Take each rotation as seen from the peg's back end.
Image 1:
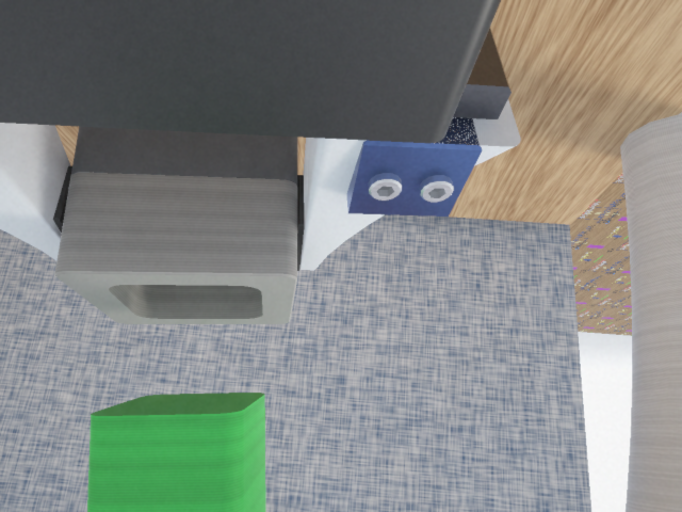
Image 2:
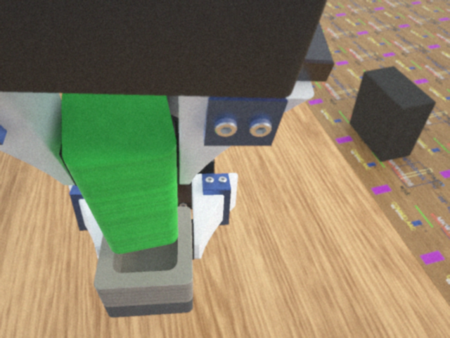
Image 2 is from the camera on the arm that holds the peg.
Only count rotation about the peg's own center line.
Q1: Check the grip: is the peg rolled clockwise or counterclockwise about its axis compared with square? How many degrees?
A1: counterclockwise, 10°
